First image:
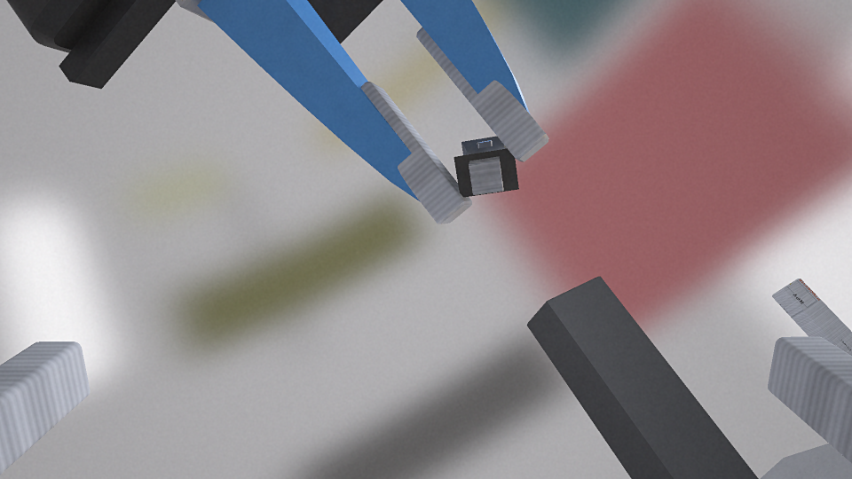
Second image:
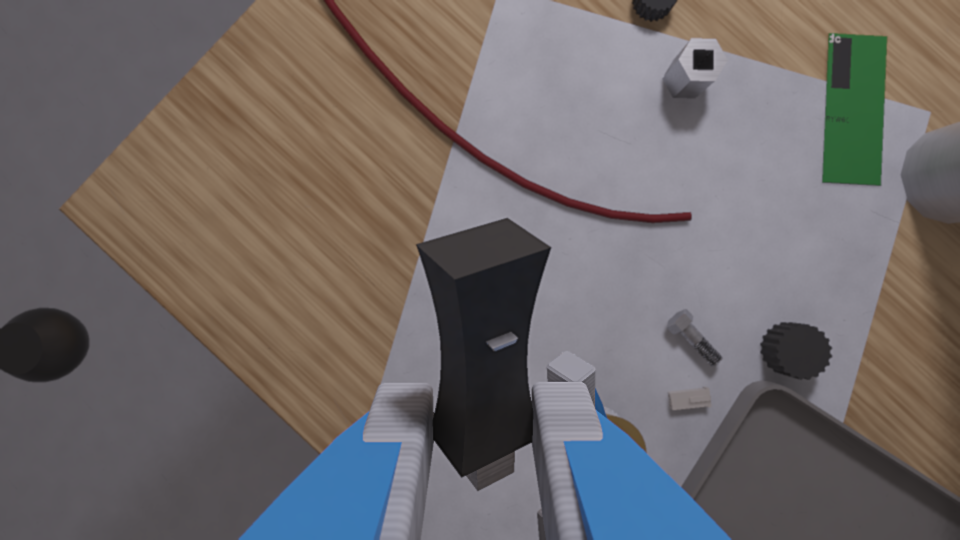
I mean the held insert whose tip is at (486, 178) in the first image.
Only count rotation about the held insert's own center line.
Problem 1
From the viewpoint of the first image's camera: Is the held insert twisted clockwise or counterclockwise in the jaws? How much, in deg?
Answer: Clockwise, 32 deg

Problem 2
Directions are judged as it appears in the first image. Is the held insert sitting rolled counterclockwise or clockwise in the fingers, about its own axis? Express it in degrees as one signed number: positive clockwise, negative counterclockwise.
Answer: 32
